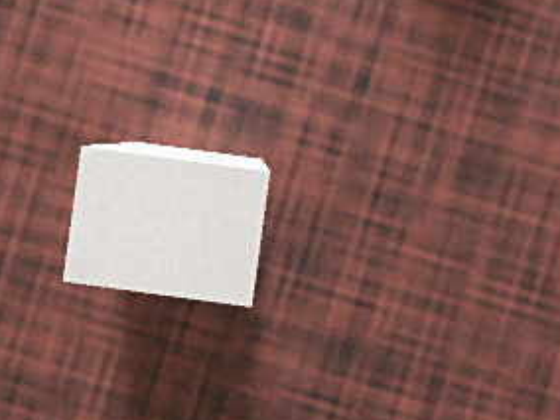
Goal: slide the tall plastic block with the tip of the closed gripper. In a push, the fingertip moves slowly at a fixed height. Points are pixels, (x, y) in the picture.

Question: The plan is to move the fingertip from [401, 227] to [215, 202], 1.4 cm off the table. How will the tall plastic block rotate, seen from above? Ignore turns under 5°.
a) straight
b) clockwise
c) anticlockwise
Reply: a
